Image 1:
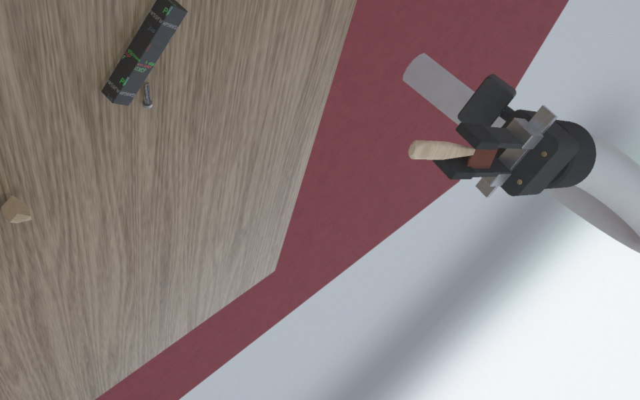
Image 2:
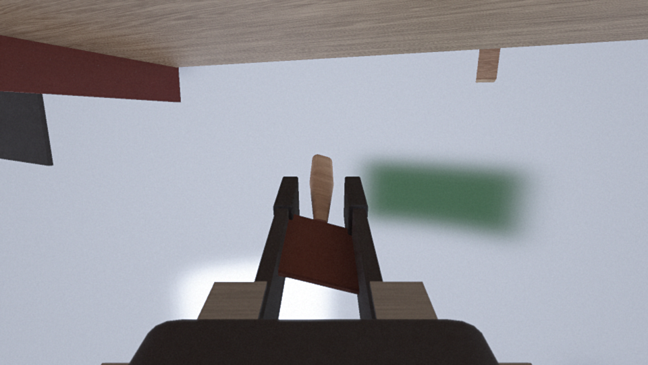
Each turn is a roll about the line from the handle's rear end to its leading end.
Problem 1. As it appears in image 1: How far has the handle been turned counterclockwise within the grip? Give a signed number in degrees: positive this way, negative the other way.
+16.9
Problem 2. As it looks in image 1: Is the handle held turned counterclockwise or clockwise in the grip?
counterclockwise
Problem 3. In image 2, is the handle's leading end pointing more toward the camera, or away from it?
away
